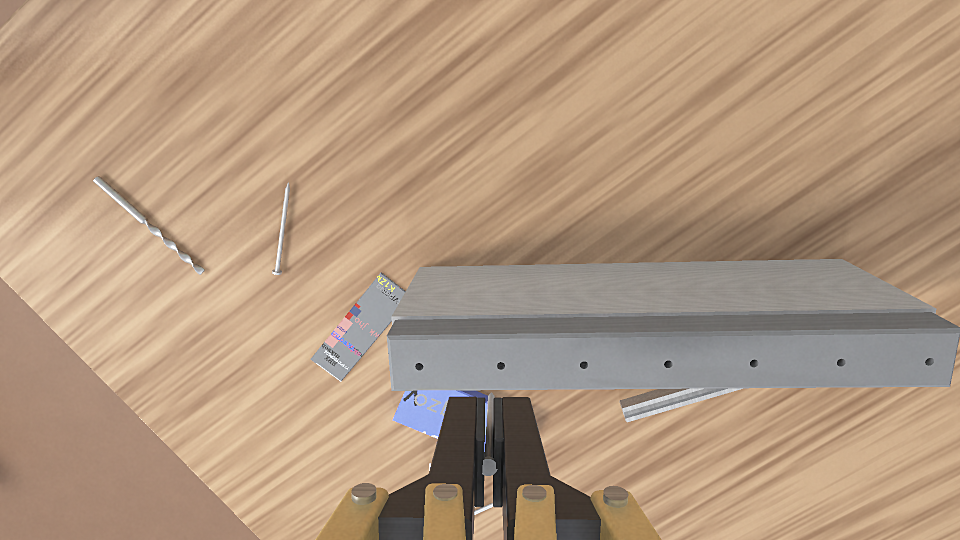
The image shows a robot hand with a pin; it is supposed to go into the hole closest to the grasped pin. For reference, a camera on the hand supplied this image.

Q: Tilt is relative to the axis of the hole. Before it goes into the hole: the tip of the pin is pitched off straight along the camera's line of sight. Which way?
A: Away from the lens
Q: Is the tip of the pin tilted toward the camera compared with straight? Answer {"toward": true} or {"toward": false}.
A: {"toward": false}
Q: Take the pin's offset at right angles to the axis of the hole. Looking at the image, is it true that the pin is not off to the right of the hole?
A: Yes
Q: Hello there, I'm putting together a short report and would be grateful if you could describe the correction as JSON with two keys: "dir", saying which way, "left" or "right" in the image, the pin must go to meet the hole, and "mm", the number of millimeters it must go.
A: {"dir": "right", "mm": 2}
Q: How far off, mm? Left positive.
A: 2 mm
